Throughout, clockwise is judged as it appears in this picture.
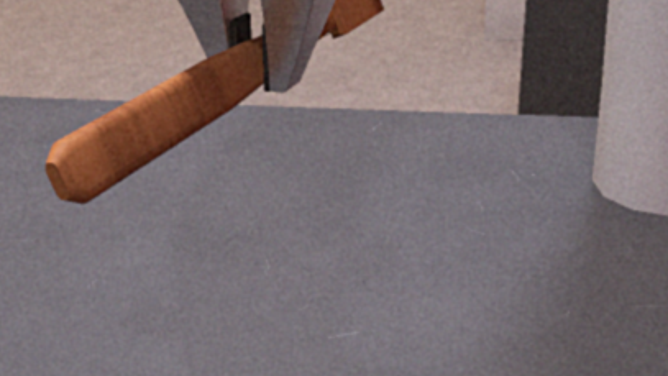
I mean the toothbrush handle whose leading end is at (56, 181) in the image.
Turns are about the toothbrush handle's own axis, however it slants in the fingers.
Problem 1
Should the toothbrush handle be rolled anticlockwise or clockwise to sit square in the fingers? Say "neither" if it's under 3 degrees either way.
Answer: clockwise
